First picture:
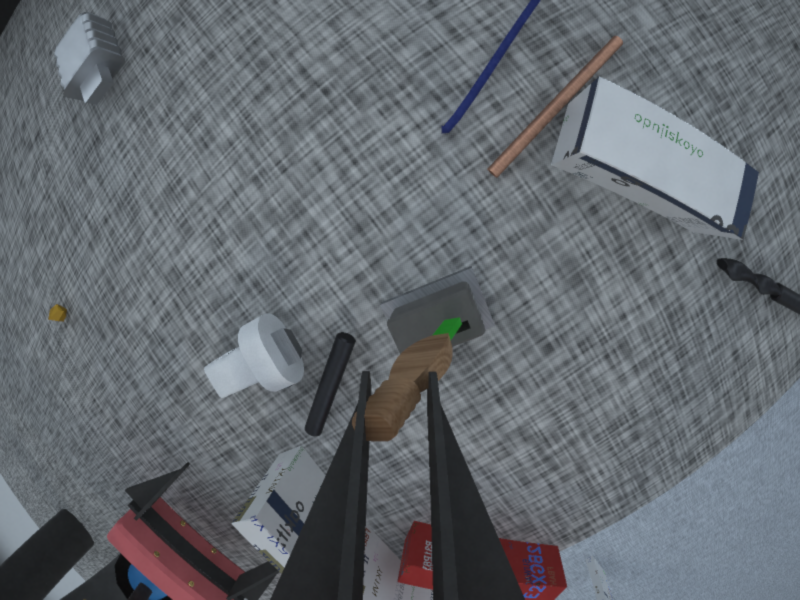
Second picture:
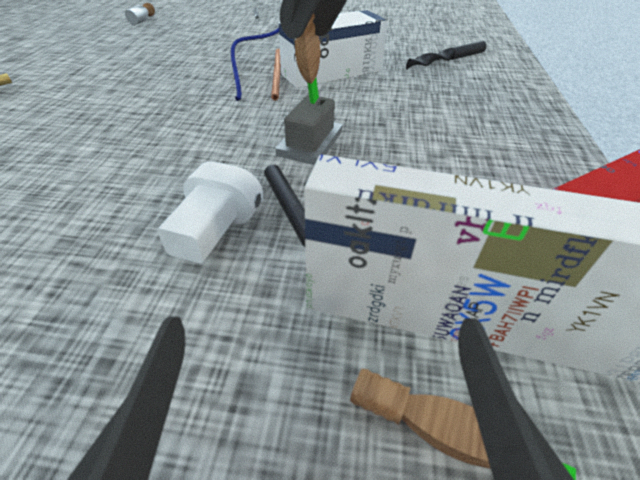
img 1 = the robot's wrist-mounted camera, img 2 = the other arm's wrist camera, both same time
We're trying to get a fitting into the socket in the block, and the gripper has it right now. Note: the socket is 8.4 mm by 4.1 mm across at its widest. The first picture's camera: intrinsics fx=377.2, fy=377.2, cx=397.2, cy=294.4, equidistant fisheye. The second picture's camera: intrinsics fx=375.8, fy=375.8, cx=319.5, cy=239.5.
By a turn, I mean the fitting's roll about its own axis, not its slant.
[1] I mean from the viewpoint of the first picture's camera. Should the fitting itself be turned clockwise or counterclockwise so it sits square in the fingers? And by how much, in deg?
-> Clockwise, 21°
